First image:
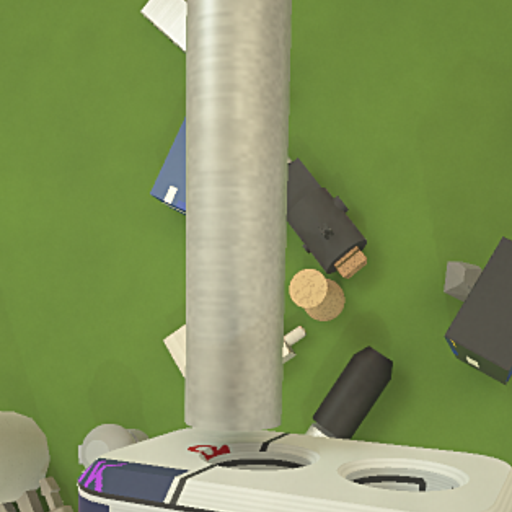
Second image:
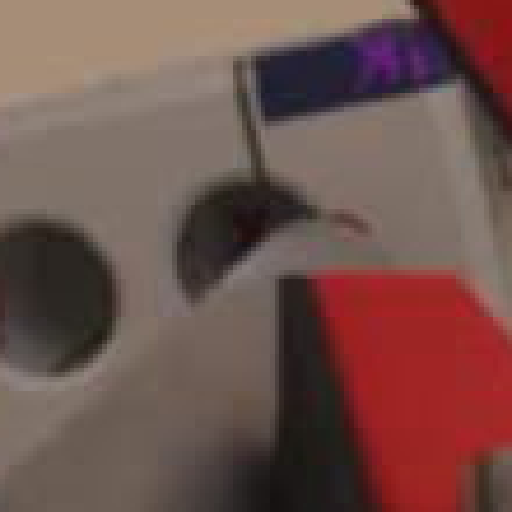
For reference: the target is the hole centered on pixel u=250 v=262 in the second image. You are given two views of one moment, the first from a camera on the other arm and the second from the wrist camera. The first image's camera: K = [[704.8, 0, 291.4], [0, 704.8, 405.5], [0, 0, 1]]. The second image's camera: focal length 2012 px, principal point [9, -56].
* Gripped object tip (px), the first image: [233, 422]
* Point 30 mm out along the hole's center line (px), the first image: [265, 165]
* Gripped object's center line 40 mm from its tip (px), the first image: [238, 45]
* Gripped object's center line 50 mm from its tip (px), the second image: [178, 488]
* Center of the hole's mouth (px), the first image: [259, 455]
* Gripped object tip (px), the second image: [321, 298]
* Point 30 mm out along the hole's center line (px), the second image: [163, 343]
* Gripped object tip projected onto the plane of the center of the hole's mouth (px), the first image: [233, 445]
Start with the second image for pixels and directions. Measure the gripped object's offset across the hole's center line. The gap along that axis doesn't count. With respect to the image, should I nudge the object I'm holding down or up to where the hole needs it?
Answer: up
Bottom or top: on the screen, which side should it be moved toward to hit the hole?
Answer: top
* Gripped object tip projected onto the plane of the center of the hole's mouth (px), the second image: [326, 291]
